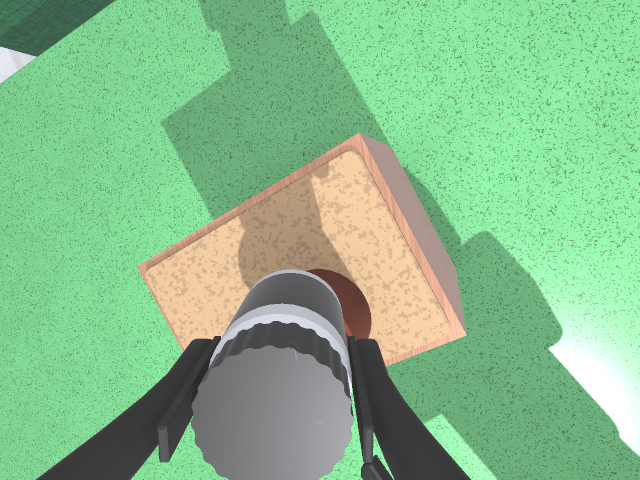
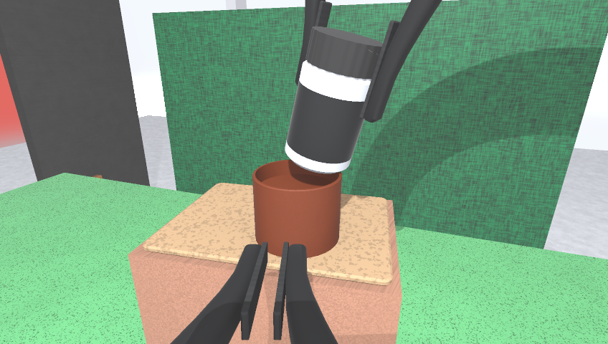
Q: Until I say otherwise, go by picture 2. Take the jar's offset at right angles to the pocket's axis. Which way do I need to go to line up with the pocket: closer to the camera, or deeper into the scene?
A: Closer to the camera.

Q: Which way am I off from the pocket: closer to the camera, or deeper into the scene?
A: Deeper into the scene.

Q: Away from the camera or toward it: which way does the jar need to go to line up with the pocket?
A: toward

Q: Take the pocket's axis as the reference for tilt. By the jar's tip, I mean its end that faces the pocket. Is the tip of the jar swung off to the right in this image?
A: No.

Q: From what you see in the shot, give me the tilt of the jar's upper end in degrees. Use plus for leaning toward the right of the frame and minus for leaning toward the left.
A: 12°

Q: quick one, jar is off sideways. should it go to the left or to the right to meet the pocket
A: to the left

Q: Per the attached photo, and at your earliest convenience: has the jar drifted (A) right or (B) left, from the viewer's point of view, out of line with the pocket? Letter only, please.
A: A

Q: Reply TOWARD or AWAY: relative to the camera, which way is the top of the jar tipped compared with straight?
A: TOWARD

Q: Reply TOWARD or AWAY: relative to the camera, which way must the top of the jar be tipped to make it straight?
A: AWAY

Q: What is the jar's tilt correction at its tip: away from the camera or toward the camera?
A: The tip needs 10° toward the camera.
